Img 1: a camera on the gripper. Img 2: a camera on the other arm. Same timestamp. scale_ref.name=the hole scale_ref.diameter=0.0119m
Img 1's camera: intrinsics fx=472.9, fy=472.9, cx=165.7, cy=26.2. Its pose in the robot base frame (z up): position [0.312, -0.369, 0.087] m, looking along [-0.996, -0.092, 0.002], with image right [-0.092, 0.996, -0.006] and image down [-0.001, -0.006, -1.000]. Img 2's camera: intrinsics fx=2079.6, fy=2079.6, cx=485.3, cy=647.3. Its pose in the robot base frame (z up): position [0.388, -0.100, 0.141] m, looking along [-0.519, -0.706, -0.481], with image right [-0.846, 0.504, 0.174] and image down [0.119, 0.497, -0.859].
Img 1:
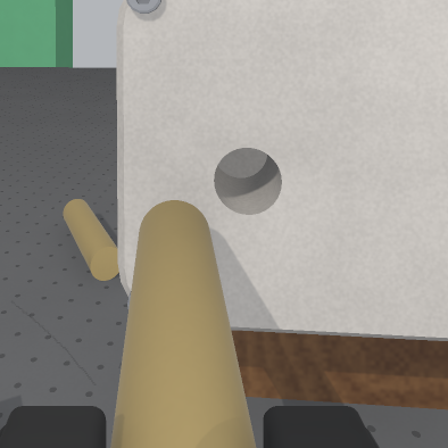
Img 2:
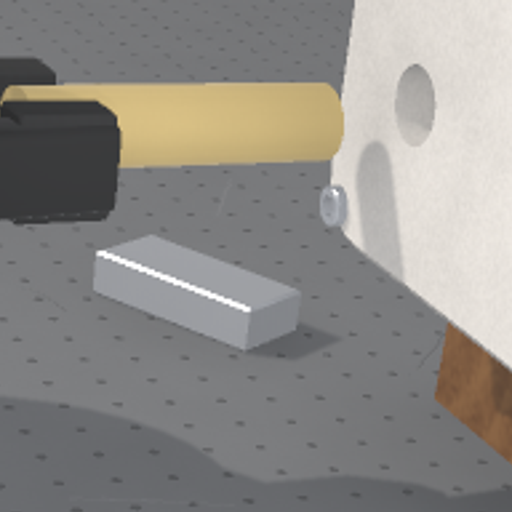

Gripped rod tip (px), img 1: (174, 235)
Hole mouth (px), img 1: (247, 181)
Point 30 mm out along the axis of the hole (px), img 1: (268, 267)
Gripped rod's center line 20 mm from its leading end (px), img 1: (177, 309)
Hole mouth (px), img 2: (414, 105)
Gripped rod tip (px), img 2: (323, 121)
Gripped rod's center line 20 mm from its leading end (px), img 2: (207, 124)
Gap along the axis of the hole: 8 mm
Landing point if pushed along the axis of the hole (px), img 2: (369, 122)
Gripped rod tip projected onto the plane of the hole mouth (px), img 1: (177, 216)

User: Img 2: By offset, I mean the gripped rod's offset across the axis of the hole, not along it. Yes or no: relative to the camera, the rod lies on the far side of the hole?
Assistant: Yes

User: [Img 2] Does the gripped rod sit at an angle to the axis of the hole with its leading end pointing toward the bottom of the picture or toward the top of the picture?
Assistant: Up

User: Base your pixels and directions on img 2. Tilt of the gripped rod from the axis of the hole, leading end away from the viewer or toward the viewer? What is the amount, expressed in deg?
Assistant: 5 degrees away

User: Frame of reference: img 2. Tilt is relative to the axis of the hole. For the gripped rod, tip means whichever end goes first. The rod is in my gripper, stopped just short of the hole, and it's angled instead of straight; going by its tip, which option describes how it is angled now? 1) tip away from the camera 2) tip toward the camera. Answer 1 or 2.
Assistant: 1

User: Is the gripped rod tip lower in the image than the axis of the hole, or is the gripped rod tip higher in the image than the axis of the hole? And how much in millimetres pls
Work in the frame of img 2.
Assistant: 3 mm lower

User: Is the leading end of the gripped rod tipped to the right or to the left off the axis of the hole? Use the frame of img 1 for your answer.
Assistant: Left

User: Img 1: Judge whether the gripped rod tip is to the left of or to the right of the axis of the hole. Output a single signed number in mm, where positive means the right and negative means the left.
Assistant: -12
